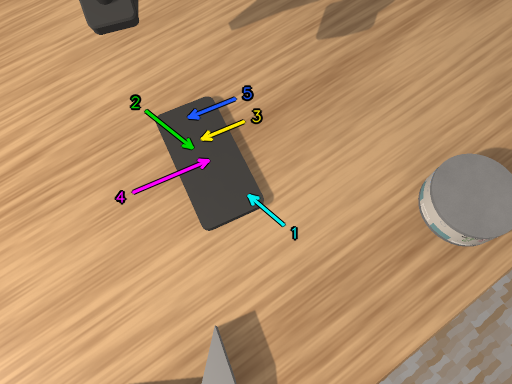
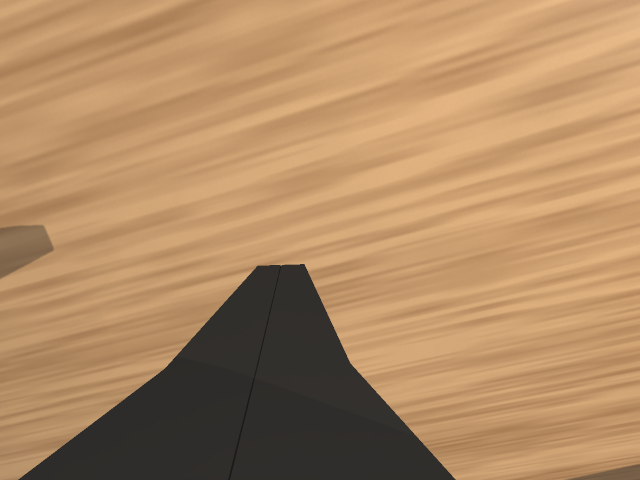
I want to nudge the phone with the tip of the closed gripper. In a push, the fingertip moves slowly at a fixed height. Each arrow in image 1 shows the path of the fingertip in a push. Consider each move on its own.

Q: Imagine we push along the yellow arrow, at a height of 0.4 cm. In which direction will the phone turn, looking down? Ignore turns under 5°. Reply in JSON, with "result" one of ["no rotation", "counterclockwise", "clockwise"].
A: {"result": "counterclockwise"}

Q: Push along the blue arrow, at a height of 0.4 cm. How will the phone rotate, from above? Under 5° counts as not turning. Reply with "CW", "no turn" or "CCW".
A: CCW
